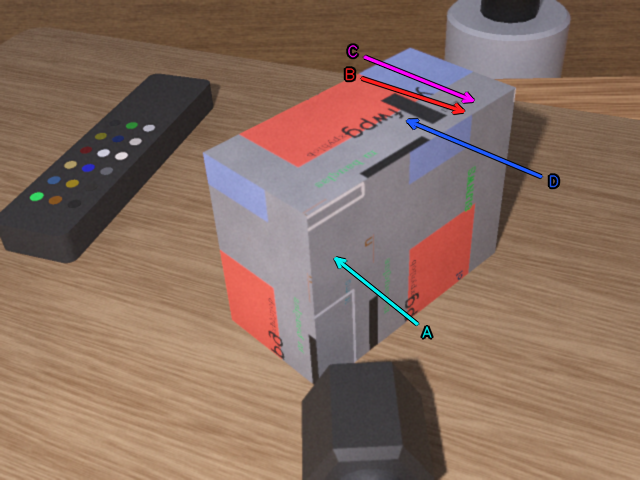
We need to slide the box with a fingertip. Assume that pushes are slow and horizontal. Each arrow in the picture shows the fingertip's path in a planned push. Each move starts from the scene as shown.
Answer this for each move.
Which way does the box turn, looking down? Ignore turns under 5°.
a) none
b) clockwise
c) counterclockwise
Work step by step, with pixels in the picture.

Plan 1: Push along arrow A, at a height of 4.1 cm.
Center of mass: (367, 208)
Path: (417, 323) to (336, 258)
Looking along the push, its line passes 2.8 cm left of the center of mass.
Pushing on the left turns it clockwise.
Answer: b

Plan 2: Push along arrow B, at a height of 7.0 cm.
Center of mass: (367, 208)
Path: (362, 78) to (462, 111)
Looking along the push, its line passes 6.2 cm left of the center of mass.
Pushing on the left turns it clockwise.
Answer: b

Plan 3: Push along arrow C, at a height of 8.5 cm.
Center of mass: (367, 208)
Path: (365, 57) to (472, 100)
Looking along the push, its line passes 5.2 cm left of the center of mass.
Pushing on the left turns it clockwise.
Answer: b
